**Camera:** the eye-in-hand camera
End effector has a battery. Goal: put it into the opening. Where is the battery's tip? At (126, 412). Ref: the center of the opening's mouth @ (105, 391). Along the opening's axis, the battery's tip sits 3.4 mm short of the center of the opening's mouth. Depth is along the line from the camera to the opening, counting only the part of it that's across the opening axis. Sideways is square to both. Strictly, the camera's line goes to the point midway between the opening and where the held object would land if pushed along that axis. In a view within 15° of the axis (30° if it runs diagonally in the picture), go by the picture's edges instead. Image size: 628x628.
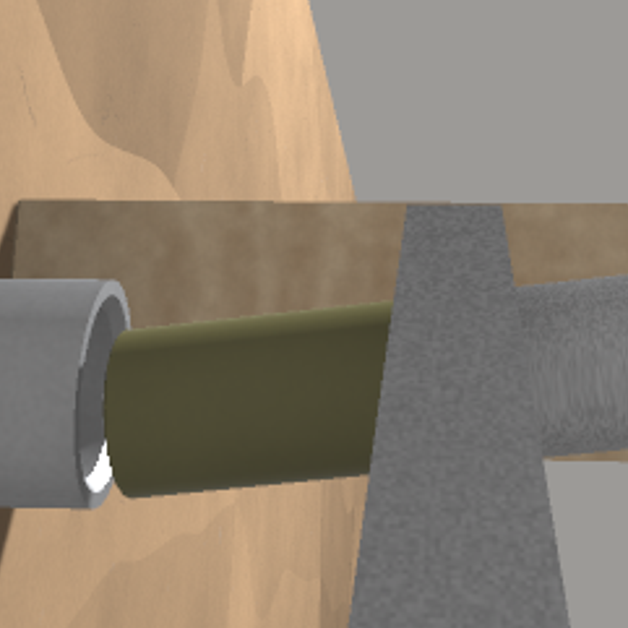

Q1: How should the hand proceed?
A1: Swing the battery's rear end 6 deg toward the bottom of the picture and 4 deg further from the camera, pivoting on its tip. Move the battery 1.9 mm toward the top of the picture and 5.3 mm further from the camera. Then slide it straight in.
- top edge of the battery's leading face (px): (124, 330)
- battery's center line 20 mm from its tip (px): (343, 390)
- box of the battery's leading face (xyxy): [100, 330, 149, 499]
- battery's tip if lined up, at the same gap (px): (141, 391)
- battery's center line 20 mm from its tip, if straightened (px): (345, 416)
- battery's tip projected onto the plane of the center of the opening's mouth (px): (88, 412)
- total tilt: 8 deg
